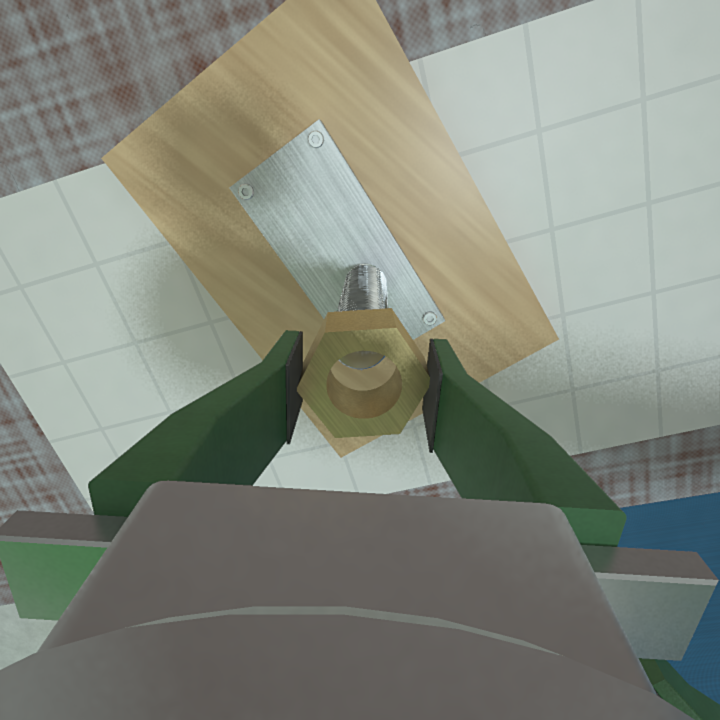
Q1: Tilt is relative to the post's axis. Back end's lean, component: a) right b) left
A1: a
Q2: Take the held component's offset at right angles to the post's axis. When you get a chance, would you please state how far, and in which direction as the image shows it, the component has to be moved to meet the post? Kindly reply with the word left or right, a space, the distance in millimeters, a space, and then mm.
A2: left 1.4 mm
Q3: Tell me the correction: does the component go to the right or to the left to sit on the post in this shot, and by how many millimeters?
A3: To the left, 1.4 millimeters
